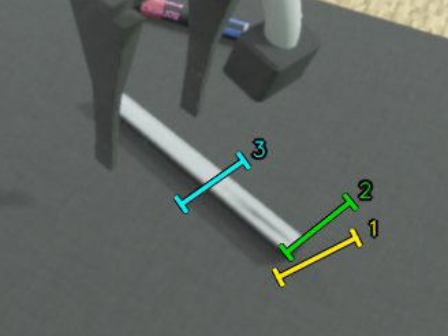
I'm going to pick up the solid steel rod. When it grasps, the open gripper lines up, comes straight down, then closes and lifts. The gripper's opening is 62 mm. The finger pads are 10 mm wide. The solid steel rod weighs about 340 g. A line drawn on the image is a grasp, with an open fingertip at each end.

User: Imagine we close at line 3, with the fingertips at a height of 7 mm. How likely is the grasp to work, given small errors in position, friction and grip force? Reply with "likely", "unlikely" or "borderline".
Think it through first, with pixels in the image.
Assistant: Open fingertips: [181, 204] and [243, 160]
Way in: clear.
The fingers overlap it by 11 mm from their tips.
Width at the pads: 17 mm
Once gripped, the pads press on it head-on.
Weight: about 340 g
Center of mass: [193, 164], 19 mm horizontally from the middle of where it's gripped
The pads can hold that.
Answer: likely
